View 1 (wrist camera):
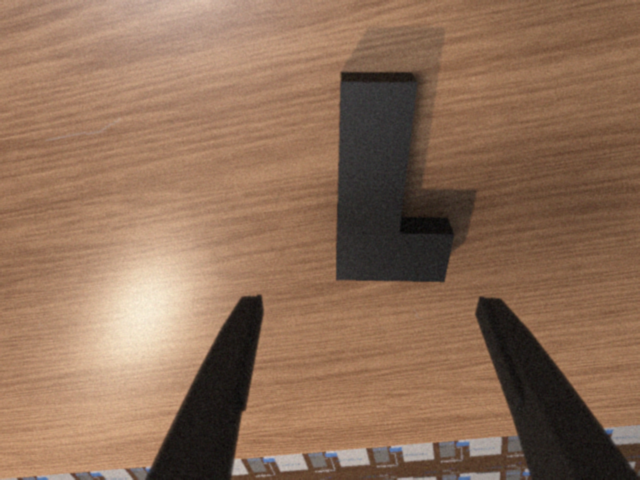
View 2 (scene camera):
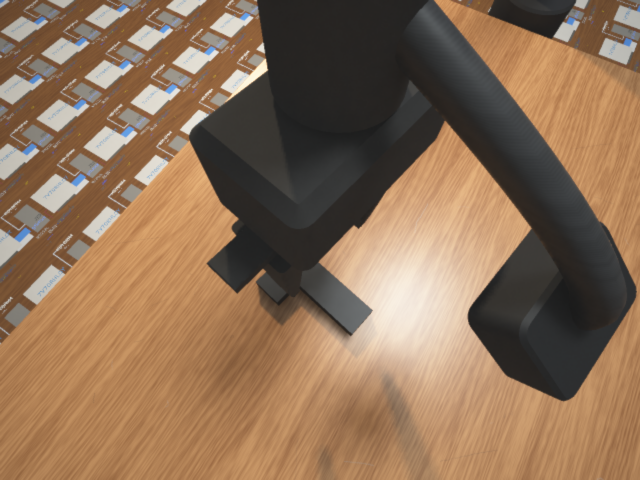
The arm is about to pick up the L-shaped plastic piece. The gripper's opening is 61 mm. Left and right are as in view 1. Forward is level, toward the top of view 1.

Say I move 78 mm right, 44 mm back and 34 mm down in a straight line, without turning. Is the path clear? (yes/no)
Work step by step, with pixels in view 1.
Path of the gripper's tip: (369, 303) to (551, 329)
Height above the table: 74 mm to 39 mm
Nothing is in the way.
Answer: yes
